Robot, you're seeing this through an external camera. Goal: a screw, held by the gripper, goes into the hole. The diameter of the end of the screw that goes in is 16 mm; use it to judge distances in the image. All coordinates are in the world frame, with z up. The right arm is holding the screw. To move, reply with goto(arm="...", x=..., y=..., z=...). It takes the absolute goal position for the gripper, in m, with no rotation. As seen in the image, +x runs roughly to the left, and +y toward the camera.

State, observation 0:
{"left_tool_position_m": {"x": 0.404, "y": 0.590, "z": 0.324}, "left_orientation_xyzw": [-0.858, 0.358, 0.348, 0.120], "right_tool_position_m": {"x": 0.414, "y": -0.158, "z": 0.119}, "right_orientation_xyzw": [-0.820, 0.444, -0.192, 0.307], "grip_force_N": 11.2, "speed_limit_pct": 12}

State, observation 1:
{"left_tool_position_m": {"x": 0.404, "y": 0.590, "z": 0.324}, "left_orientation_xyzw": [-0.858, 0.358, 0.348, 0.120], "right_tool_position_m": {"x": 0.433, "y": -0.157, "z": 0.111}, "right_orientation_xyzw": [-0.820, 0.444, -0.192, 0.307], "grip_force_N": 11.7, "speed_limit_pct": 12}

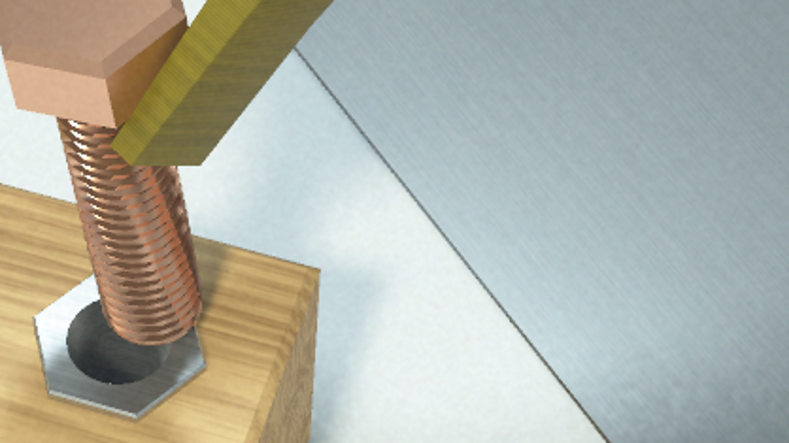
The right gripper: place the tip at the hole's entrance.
goto(arm="right", x=0.439, y=-0.152, z=0.110)
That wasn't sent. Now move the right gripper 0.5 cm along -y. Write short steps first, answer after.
Now at {"x": 0.433, "y": -0.157, "z": 0.111}
Move by {"x": 0.000, "y": -0.005, "z": 0.000}
x: 0.433 + 0.000 = 0.433
y: -0.157 - 0.005 = -0.162
z: 0.111 + 0.000 = 0.111
So: goto(arm="right", x=0.433, y=-0.162, z=0.111)
